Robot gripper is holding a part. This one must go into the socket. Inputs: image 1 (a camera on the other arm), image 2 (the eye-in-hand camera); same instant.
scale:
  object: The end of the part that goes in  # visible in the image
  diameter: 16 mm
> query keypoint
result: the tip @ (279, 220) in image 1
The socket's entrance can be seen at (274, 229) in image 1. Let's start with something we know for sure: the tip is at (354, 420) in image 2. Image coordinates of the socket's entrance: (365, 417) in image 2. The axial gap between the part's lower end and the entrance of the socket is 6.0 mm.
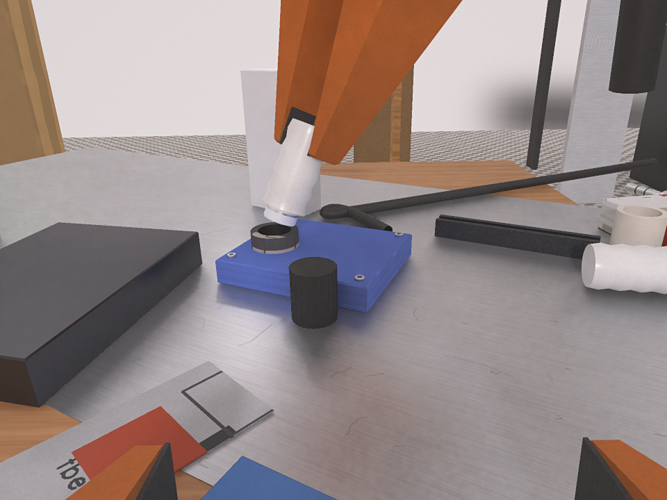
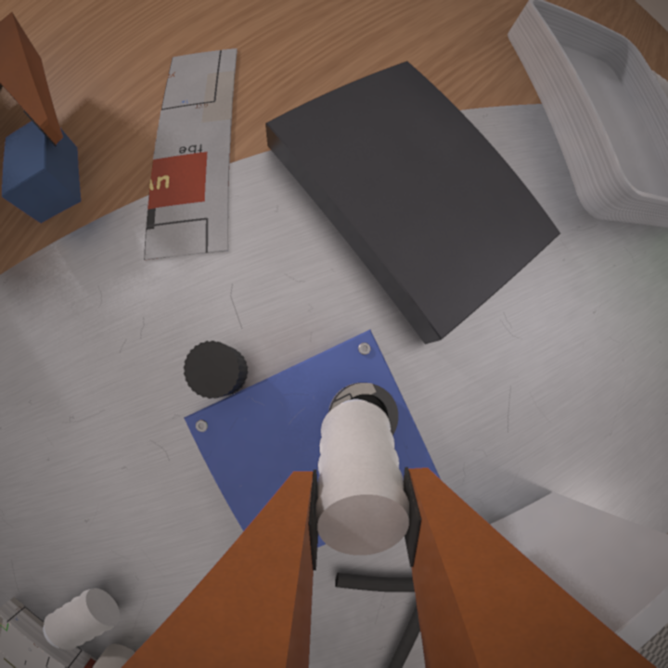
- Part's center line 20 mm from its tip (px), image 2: (357, 456)
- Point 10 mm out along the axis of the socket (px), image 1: (273, 210)

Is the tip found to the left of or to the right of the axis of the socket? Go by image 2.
Left

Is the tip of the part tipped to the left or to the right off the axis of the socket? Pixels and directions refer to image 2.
Right
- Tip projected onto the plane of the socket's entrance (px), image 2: (352, 418)
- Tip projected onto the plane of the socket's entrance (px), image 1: (279, 232)
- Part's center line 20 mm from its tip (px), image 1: (293, 181)
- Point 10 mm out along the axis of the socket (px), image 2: (370, 421)
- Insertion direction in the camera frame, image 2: [-0.10, 0.11, 0.99]

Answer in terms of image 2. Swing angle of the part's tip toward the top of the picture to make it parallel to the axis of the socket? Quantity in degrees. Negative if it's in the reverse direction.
-22.9

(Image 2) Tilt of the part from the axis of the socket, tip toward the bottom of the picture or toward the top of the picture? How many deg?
22.9° up

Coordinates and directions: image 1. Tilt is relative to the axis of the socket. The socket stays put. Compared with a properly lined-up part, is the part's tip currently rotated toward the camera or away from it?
The tip is rotated 7.6° toward the camera.

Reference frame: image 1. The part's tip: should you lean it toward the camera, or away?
away
